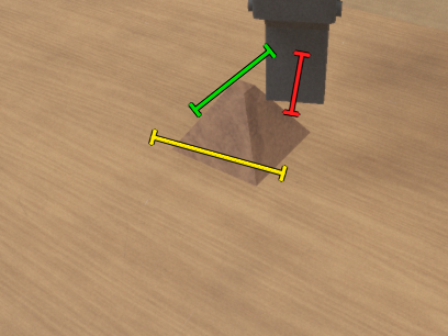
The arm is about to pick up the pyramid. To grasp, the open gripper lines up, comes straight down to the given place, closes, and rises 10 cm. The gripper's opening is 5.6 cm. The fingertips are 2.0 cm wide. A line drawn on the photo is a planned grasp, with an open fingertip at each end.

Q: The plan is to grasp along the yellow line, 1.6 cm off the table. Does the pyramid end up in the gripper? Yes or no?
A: No
